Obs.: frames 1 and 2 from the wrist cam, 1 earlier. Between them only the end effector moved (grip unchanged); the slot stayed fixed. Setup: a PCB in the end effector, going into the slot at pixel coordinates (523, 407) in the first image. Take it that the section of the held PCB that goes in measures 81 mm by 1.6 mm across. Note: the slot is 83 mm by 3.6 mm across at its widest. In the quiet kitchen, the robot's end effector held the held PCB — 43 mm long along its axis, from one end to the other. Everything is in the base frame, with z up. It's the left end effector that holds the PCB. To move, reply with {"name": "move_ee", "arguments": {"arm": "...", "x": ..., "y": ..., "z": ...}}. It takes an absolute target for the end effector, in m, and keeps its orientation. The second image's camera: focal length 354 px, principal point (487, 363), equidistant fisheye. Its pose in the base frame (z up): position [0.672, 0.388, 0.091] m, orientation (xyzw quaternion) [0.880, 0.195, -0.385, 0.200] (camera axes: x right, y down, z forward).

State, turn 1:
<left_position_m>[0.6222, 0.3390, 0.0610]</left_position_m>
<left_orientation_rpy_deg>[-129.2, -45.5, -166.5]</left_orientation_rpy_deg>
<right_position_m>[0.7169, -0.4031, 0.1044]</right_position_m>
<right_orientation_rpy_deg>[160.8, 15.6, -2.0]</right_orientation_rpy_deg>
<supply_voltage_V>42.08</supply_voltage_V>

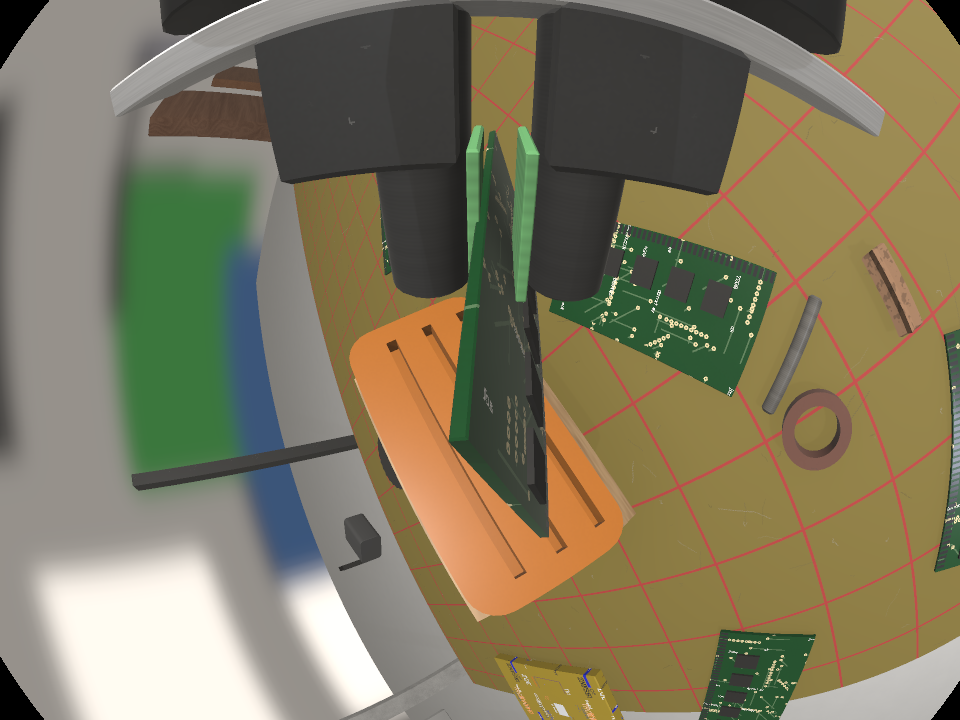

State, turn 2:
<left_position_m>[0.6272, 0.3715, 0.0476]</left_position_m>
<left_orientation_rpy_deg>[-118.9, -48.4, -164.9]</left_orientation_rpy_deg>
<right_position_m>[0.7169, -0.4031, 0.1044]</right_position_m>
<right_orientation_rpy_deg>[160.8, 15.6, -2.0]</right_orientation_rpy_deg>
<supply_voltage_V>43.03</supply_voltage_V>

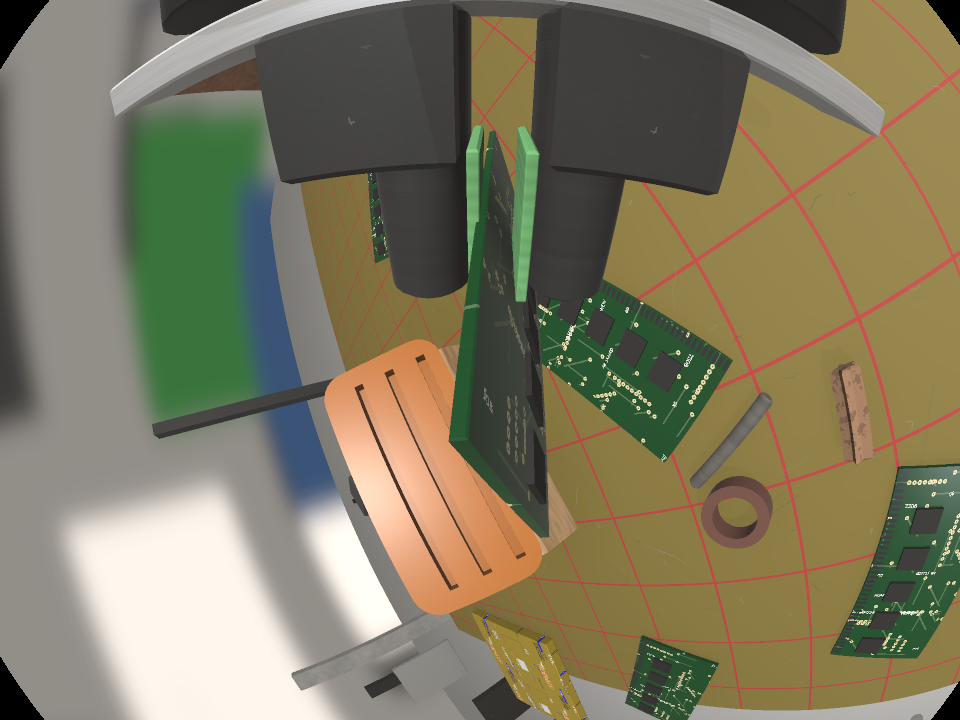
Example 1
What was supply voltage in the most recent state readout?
43.03 V
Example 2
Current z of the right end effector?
0.1044 m
